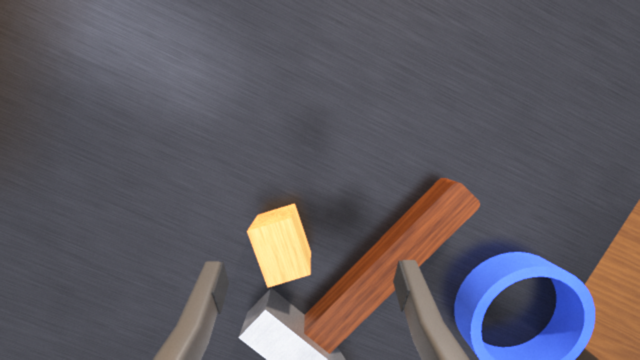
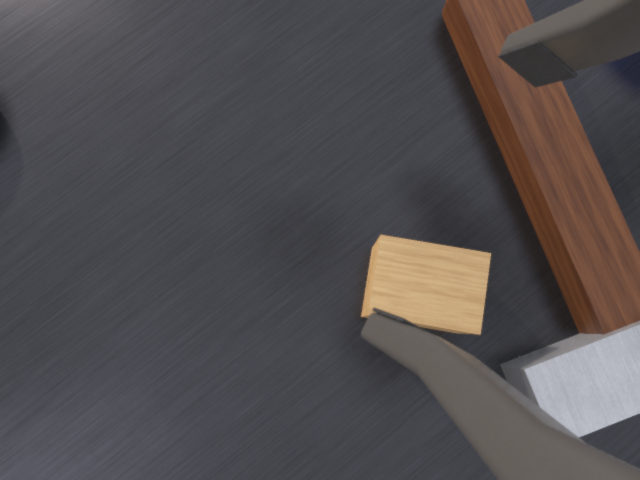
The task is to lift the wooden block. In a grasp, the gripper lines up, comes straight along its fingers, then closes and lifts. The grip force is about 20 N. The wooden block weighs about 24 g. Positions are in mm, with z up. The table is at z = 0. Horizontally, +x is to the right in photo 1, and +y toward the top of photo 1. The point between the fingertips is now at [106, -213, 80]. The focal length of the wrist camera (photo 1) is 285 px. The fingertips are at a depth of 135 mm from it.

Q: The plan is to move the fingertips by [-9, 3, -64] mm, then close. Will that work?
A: Yes.
